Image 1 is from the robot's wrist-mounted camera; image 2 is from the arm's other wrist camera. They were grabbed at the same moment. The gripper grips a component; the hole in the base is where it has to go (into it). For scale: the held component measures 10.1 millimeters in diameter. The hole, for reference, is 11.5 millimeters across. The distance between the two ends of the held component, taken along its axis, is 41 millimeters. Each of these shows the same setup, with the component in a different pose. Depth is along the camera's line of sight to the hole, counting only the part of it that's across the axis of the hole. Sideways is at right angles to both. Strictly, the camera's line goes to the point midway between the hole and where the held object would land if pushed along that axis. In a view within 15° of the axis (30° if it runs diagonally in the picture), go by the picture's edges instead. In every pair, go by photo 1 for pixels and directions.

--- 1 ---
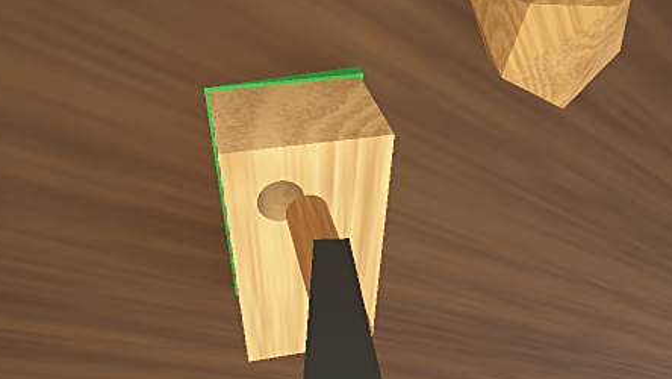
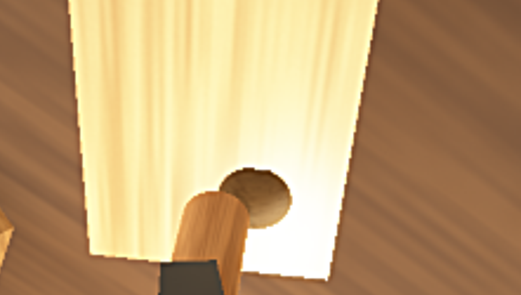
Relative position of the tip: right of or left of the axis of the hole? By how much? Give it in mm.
right, 5.1 mm
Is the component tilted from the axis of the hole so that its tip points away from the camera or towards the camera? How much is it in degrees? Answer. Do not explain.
0°
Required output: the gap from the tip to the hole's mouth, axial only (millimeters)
4.4 mm

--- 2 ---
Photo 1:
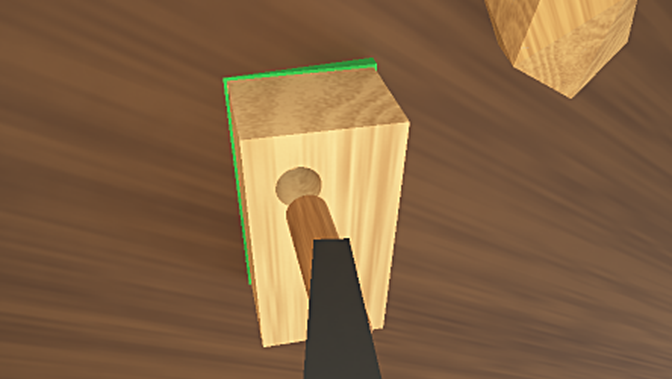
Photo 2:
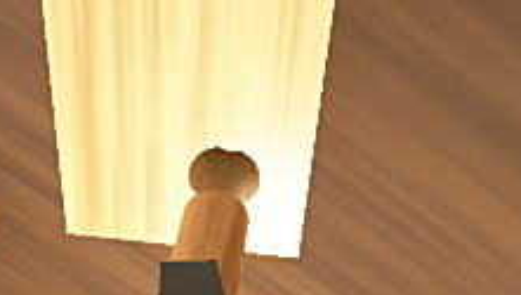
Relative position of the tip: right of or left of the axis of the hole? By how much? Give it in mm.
0.0 mm
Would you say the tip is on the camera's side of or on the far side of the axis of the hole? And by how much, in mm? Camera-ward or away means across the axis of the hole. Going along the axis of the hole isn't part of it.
0.0 mm
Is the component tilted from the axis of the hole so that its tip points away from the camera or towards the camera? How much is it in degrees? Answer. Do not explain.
0°
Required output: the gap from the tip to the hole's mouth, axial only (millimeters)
9.1 mm

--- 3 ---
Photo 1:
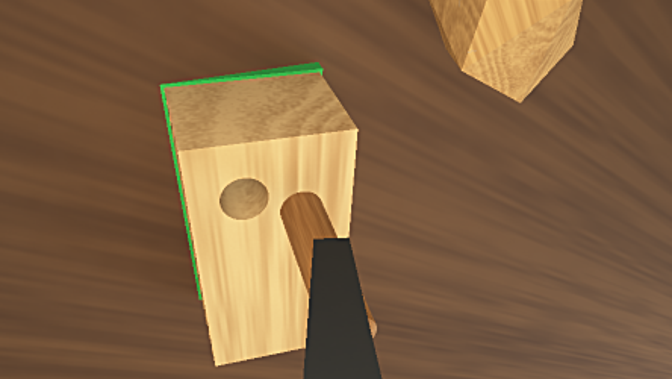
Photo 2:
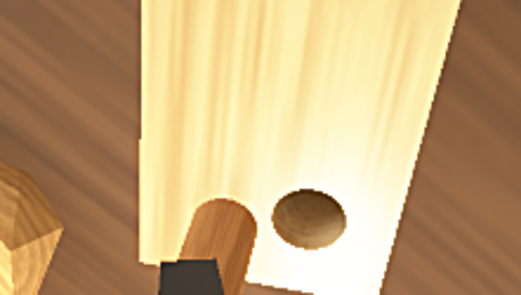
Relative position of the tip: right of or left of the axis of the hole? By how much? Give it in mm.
right, 11.4 mm
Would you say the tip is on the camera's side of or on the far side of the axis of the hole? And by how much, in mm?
far side, 3.9 mm
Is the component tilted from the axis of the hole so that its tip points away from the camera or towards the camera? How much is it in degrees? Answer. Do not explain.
towards, 2°
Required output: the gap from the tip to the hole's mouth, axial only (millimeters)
4.6 mm

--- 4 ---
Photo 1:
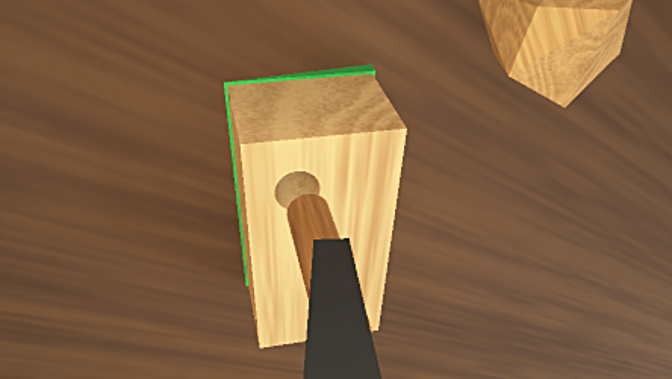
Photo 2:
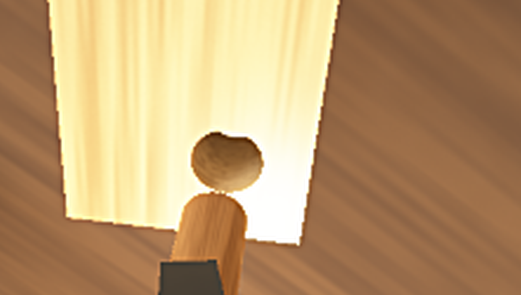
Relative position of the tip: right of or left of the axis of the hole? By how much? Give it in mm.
right, 0.9 mm
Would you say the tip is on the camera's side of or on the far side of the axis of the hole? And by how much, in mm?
camera's side, 2.1 mm
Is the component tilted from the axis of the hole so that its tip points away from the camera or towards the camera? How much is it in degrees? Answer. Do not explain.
0°
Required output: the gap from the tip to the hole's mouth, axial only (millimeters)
10.5 mm

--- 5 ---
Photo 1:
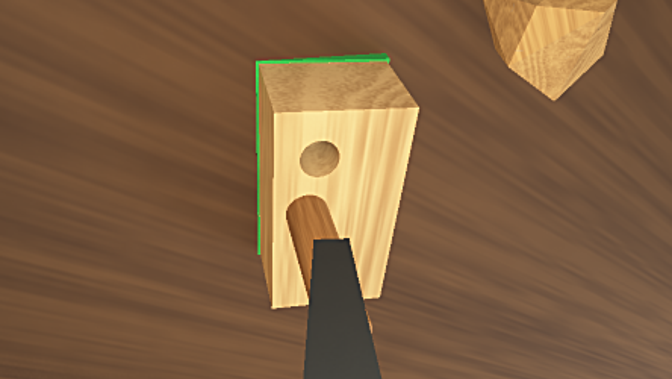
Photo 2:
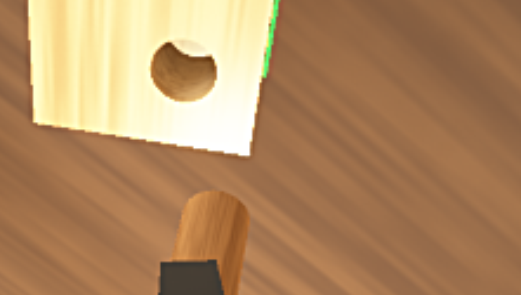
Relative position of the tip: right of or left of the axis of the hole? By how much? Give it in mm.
left, 7.6 mm
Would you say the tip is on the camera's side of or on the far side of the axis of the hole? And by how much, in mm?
camera's side, 8.5 mm
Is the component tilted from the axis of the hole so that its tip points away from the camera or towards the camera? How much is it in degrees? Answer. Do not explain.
0°
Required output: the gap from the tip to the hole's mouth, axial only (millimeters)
30.0 mm

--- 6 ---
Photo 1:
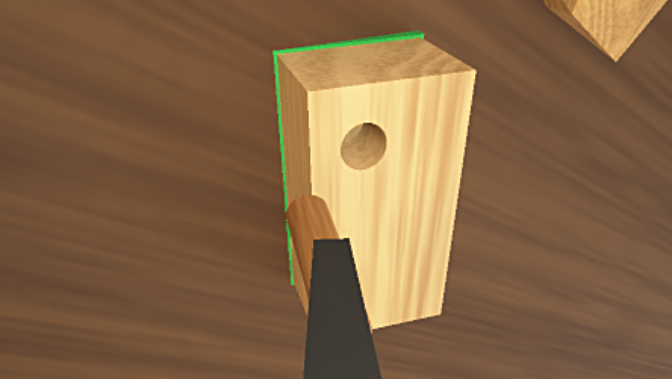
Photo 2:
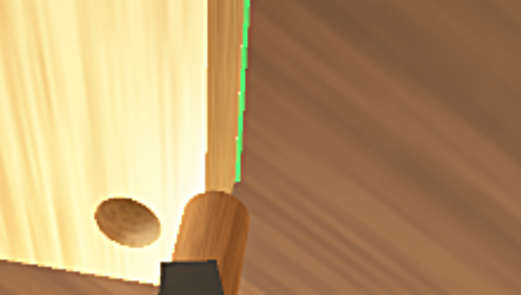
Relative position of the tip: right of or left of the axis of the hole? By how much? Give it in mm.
left, 19.2 mm
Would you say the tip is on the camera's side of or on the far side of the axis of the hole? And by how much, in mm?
far side, 1.1 mm
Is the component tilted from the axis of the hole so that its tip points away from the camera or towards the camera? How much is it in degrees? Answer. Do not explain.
towards, 4°
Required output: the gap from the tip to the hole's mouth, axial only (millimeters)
5.4 mm
